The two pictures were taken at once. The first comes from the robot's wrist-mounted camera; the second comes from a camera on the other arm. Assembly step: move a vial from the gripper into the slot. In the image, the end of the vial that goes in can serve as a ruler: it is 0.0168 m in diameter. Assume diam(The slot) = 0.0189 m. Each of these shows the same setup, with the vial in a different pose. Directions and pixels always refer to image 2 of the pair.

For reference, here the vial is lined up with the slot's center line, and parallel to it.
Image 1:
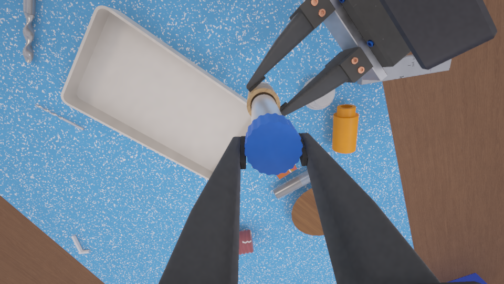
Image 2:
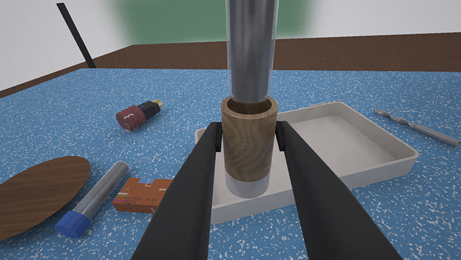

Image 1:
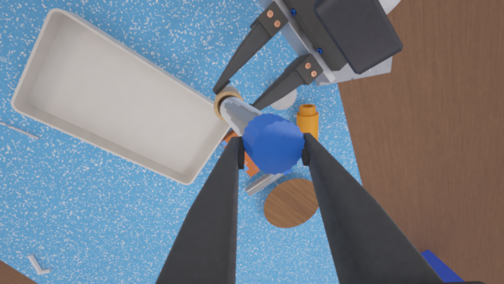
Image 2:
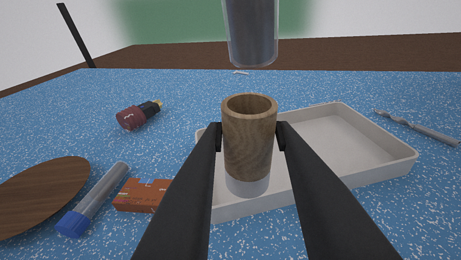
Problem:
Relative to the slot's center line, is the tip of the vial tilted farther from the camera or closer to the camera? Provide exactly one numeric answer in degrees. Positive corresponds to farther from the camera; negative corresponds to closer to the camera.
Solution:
9
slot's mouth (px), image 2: [249, 103]
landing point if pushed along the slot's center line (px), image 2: [251, 106]
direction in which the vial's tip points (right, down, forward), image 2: [0.14, 0.74, 0.66]

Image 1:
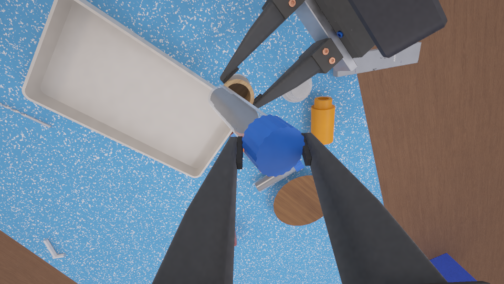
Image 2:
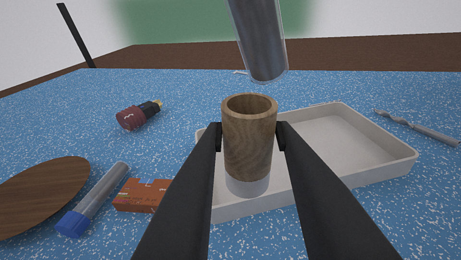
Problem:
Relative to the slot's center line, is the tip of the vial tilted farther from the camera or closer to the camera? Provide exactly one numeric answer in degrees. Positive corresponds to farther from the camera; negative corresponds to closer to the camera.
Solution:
14
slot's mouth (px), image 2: [249, 103]
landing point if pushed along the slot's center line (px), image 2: [266, 95]
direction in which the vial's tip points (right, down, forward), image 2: [0.33, 0.66, 0.67]

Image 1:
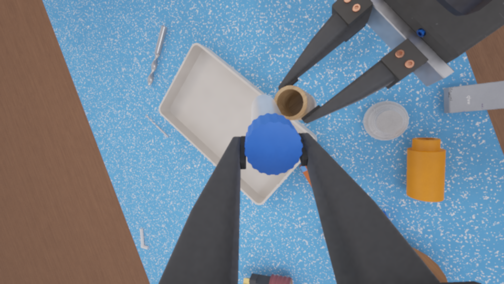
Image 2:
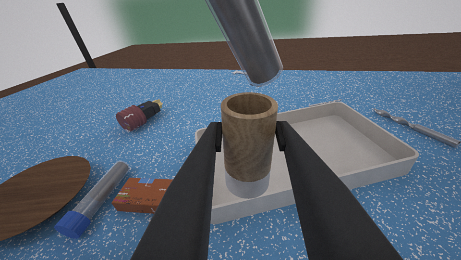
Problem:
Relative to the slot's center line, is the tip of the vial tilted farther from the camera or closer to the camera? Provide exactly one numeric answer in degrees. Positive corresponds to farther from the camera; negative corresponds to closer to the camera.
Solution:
13
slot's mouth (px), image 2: [249, 103]
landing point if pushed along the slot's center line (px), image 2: [264, 89]
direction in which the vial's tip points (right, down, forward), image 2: [0.47, 0.64, 0.60]

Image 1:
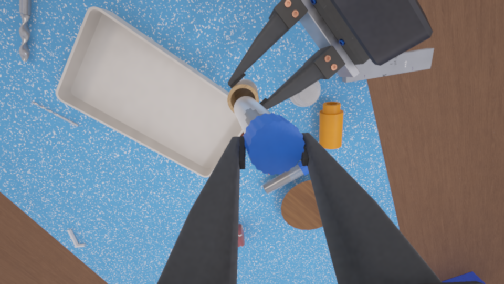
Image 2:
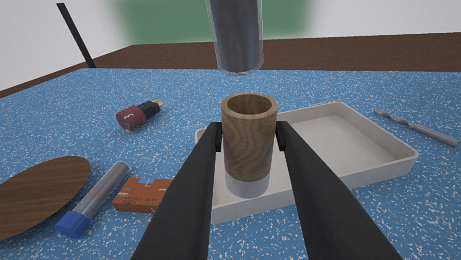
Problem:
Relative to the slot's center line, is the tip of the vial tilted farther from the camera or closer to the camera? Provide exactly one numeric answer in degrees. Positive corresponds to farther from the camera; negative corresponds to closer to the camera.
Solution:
9
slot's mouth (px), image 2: [249, 103]
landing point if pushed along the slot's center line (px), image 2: [240, 103]
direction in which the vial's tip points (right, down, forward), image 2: [0.13, 0.74, 0.66]

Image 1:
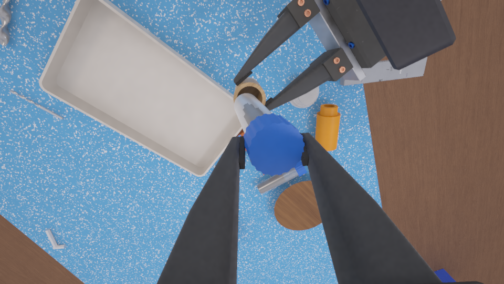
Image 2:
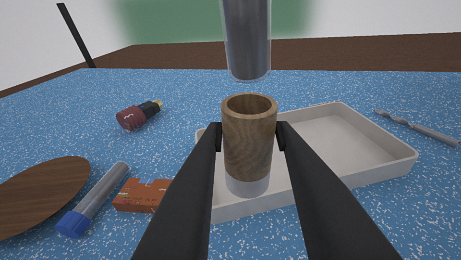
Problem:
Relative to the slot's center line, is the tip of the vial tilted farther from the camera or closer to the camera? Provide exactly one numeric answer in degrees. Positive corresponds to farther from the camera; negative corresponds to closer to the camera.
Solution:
6
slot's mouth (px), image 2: [249, 103]
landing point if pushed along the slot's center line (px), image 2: [248, 99]
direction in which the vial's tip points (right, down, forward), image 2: [0.11, 0.77, 0.62]
